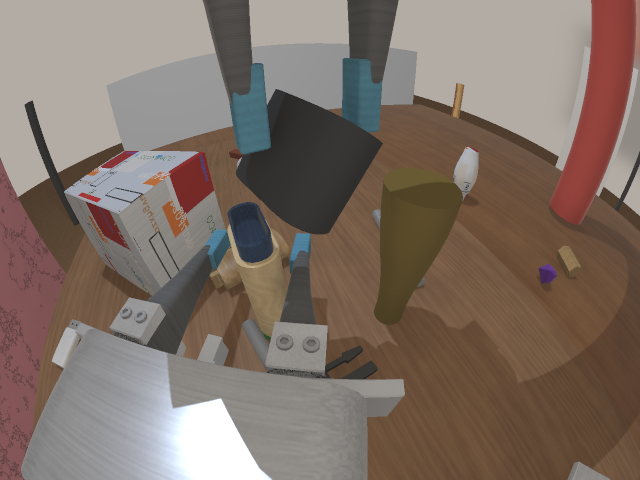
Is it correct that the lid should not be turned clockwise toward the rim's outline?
No
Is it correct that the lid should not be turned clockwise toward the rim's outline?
No
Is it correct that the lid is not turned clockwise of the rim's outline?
Yes
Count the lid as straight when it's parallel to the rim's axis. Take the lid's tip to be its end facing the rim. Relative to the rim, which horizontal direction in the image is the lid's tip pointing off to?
Left
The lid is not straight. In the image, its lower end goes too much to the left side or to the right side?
left
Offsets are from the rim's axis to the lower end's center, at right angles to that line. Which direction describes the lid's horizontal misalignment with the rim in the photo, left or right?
Right
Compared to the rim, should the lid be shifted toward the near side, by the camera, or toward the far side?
Toward the far side, 21 mm.
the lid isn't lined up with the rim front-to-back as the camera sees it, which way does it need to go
back, away from the camera
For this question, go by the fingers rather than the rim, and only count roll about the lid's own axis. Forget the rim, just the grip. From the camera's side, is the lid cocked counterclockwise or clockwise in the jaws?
counterclockwise
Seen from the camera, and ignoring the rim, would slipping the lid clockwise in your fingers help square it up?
Yes
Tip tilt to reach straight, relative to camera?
6° away from the camera.
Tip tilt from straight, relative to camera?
6° toward the camera.
